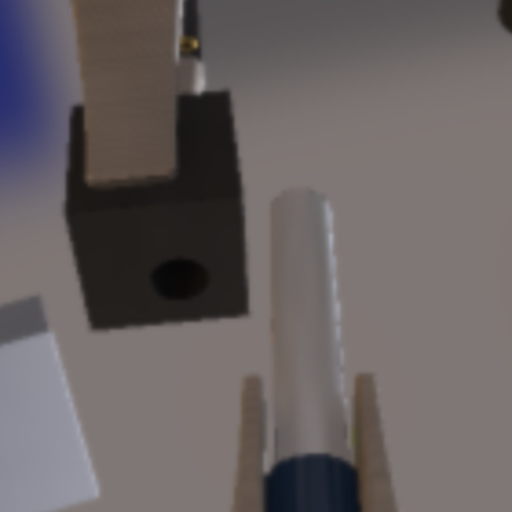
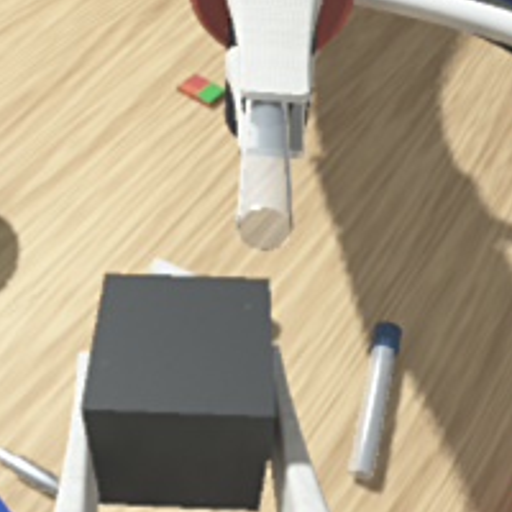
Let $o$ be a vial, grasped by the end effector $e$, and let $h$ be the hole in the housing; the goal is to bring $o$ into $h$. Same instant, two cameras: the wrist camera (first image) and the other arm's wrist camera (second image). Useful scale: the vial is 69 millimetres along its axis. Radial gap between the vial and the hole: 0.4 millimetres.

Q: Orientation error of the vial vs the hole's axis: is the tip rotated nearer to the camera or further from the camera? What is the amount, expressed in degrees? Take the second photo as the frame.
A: 5.5° nearer

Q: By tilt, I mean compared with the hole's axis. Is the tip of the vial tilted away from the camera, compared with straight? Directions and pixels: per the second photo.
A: No

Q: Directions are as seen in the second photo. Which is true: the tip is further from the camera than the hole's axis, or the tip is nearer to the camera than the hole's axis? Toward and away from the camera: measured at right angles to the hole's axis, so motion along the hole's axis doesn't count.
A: nearer

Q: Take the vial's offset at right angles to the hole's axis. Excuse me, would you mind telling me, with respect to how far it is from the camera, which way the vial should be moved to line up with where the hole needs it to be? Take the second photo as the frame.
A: Farther from the camera

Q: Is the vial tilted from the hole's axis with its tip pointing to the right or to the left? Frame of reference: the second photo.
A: left

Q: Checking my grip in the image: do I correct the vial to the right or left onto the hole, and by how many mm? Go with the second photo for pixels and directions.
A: Left, 17.5 mm

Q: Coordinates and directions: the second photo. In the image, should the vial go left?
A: Yes
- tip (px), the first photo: [299, 208]
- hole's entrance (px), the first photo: [179, 279]
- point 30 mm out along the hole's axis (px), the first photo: [188, 408]
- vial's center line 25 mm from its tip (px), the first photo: [304, 310]
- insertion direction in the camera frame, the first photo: [-0.12, -0.79, 0.60]
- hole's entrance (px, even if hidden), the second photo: [169, 320]
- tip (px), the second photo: [264, 229]
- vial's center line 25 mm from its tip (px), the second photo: [265, 165]
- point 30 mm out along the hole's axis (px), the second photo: [177, 227]
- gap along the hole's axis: 2.6 mm
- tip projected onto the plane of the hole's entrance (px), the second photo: [264, 238]
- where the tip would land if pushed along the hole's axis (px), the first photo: [297, 198]

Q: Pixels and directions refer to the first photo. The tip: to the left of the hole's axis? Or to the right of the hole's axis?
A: right

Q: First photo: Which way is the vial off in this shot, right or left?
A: It's off to the right.

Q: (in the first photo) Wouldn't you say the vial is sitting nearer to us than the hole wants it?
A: Yes

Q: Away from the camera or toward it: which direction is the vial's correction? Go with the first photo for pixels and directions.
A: Away from the camera.
